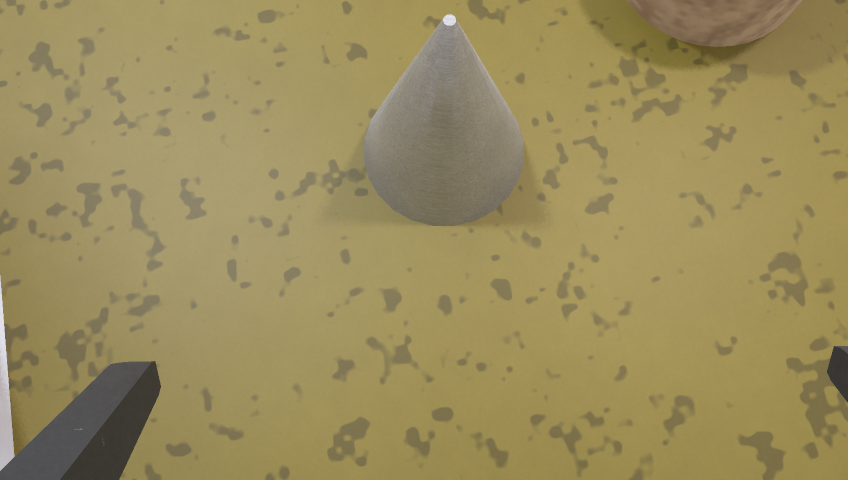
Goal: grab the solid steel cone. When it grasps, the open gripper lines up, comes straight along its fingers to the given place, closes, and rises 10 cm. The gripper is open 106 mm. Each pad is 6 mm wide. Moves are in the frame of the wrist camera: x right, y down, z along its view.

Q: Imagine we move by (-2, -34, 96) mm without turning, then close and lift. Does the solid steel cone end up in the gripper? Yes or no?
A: No

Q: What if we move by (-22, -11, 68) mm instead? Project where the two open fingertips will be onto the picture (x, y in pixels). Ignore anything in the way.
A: (177, 277) and (585, 268)

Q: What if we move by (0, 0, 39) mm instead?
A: (229, 337) and (720, 326)
